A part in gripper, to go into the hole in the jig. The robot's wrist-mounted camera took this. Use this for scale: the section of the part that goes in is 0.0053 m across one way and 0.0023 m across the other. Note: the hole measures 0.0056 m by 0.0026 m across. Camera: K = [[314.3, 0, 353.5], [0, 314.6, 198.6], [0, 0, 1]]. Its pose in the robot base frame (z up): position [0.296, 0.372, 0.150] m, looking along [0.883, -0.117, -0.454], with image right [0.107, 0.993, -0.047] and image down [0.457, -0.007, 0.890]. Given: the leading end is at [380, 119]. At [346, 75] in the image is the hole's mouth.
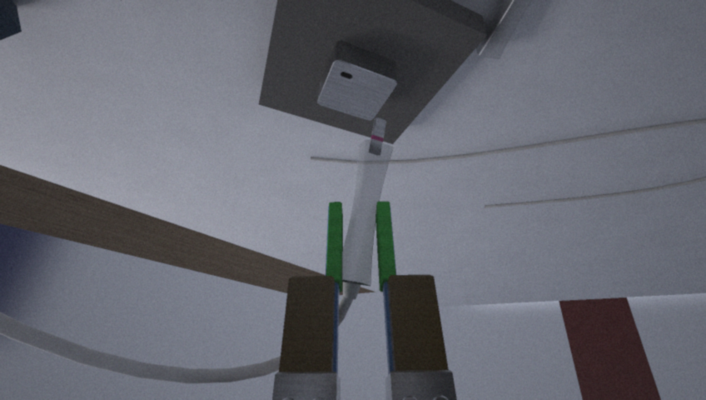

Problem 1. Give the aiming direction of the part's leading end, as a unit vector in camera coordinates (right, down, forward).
[0.18, -0.97, 0.18]
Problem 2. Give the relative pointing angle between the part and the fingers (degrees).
26
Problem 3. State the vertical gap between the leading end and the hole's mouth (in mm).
29.9
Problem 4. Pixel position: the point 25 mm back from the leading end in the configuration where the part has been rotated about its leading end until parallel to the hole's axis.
[379, 169]
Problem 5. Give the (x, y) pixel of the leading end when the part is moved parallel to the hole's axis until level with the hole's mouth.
[381, 70]
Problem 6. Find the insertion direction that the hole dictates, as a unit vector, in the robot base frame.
[0.00, 0.00, -1.00]
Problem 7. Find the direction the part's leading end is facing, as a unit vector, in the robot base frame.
[-0.26, 0.16, -0.95]
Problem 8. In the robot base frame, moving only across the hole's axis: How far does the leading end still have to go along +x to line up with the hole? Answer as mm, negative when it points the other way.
1.8
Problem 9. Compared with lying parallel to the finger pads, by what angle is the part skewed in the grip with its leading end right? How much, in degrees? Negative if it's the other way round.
11
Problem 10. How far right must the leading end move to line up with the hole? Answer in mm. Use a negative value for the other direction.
-16.3
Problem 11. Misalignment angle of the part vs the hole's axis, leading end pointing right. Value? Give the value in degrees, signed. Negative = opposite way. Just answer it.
7
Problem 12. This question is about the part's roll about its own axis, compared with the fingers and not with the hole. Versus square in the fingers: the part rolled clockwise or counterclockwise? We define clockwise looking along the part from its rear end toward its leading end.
clockwise
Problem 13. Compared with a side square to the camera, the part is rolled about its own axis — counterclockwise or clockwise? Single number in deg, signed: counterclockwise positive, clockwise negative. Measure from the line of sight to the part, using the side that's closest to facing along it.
-21
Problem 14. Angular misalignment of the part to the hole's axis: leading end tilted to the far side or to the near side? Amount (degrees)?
16° to the near side
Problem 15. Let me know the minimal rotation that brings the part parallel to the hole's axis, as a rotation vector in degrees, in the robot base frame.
[-9, -15, 0]
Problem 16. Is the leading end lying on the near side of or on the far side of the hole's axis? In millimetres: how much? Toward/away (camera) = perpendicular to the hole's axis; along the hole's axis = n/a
3.7 mm to the near side
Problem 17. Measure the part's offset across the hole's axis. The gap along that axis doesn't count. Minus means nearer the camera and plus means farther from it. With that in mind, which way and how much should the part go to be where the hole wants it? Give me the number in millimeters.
+3.7 mm
